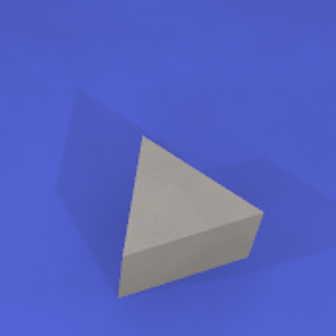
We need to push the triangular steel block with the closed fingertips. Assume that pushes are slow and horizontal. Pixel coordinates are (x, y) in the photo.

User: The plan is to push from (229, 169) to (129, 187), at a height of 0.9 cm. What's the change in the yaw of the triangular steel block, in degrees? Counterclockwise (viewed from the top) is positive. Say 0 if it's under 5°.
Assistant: 34
